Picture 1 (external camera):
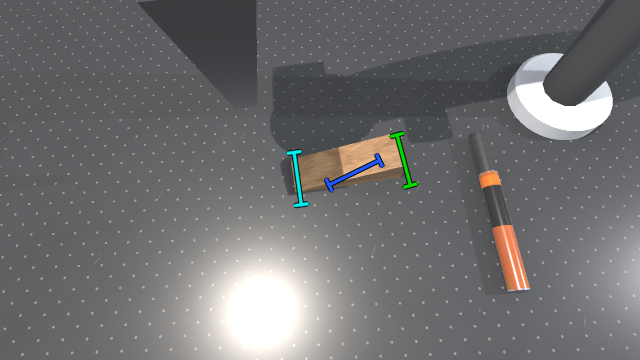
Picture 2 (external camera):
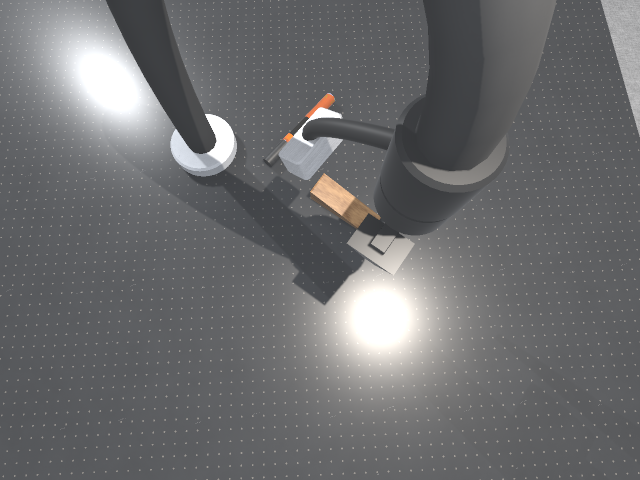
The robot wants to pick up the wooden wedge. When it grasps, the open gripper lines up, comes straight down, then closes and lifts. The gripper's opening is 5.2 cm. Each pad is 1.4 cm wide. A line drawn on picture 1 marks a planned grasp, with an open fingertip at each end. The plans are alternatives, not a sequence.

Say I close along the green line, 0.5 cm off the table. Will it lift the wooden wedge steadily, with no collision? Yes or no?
Yes

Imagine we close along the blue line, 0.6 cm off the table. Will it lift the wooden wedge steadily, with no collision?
No.
